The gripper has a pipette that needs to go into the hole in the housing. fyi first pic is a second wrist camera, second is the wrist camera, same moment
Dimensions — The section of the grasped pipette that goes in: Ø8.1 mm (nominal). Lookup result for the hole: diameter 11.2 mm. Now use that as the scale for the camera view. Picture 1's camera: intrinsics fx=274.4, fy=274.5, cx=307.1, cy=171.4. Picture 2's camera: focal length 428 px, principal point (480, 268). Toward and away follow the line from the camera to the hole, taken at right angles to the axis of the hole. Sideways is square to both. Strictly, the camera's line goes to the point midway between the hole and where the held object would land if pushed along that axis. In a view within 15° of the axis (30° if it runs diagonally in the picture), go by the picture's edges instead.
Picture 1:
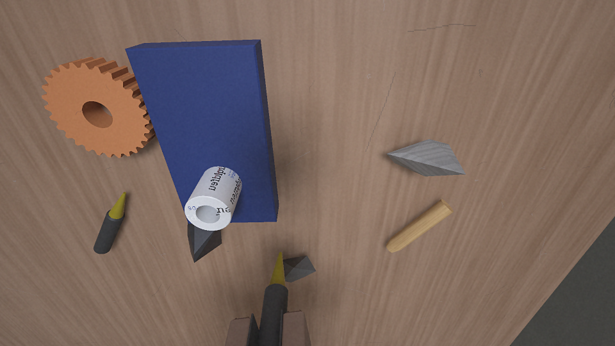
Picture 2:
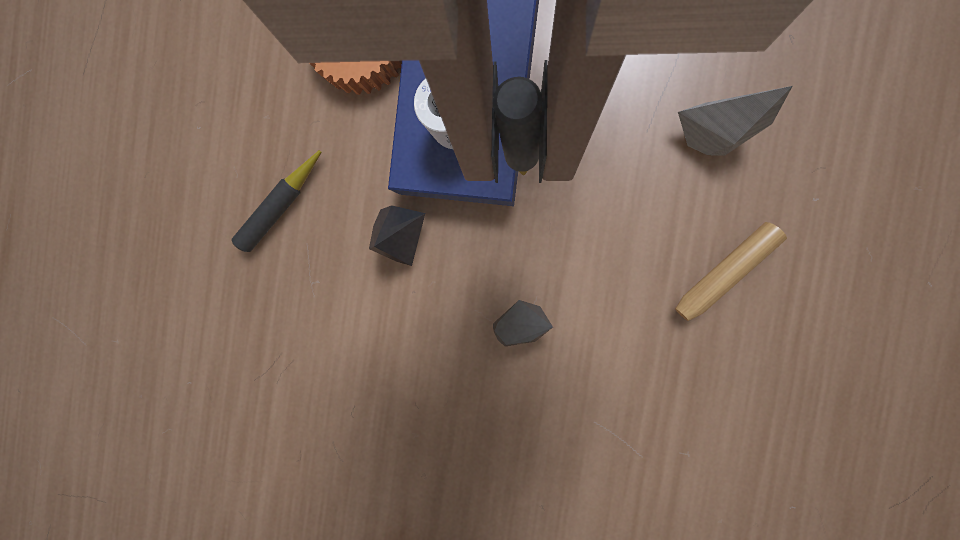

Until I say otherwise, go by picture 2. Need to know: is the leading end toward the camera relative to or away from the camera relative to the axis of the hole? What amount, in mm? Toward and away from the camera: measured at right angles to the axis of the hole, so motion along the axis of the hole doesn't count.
37.1 mm toward
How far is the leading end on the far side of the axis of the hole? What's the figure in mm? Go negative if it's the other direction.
-37.1
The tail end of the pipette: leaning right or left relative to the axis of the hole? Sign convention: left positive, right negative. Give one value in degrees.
-2
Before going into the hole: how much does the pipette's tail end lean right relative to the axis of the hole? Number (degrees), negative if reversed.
+2
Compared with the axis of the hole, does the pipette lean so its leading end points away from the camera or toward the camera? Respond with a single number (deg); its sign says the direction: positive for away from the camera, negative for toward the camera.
-2
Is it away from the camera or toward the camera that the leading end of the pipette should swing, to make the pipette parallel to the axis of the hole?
Away
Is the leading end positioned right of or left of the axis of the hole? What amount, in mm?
15.0 mm right
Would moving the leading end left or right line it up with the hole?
Left
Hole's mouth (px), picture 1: (207, 214)
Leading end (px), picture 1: (280, 253)
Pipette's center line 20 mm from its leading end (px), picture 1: (276, 287)
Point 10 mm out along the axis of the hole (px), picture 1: (200, 230)
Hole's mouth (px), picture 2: (442, 101)
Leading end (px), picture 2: (523, 172)
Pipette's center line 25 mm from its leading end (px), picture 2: (521, 151)
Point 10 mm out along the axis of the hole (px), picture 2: (435, 90)
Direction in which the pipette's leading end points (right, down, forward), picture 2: [0.12, 0.03, 0.99]
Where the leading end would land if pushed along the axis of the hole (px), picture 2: (523, 174)
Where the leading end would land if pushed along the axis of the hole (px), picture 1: (281, 247)
